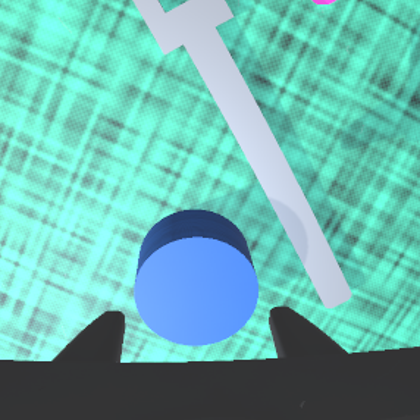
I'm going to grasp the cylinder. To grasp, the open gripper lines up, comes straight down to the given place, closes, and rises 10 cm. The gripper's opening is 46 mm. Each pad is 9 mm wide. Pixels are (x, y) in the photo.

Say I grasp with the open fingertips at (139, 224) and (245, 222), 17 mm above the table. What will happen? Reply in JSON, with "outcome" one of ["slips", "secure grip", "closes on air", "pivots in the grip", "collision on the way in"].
{"outcome": "slips"}
